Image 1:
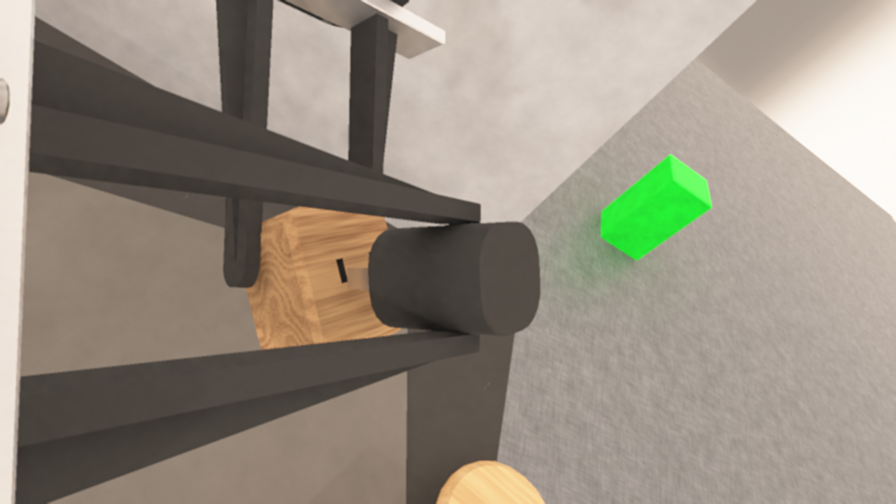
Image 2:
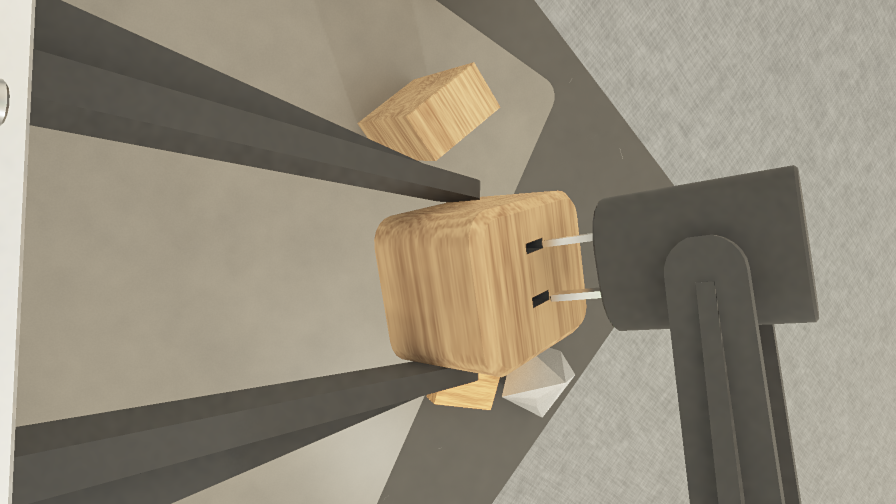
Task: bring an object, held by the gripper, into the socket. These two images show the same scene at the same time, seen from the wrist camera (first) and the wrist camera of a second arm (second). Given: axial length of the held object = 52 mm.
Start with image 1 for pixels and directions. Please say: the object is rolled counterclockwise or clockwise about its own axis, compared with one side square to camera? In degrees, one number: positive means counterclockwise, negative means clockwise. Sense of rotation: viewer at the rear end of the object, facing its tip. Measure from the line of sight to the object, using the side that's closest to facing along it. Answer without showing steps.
5.8
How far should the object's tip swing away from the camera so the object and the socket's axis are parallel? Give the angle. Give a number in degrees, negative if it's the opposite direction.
5.0
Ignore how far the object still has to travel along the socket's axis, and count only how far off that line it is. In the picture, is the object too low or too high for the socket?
It's too low in the picture.
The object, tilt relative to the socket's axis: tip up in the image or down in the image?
up
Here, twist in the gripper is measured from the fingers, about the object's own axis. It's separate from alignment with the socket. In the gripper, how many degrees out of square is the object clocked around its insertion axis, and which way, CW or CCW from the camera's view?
5.8° CCW
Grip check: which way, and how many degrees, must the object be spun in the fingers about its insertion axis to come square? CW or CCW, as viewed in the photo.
CW 5.8°
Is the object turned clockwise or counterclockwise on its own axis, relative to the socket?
clockwise
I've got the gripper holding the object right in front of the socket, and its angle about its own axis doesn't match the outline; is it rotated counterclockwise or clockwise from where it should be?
It's rotated 5.5° clockwise from where it should be.
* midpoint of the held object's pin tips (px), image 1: x=364, y=276
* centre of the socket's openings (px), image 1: x=358, y=266
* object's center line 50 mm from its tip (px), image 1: x=507, y=277
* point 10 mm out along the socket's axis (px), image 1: x=379, y=261
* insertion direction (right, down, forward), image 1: [-0.72, 0.17, 0.67]
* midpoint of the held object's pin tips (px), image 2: x=550, y=269
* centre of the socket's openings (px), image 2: x=537, y=272
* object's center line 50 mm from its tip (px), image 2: x=797, y=242
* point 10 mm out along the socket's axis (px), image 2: x=576, y=273
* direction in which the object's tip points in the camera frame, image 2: [-0.83, 0.12, 0.54]
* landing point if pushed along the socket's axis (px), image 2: x=545, y=269
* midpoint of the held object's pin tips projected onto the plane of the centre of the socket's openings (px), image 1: x=360, y=277
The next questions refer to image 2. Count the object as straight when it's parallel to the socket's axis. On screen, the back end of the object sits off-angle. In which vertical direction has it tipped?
Up
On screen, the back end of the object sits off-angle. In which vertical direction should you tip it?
Down
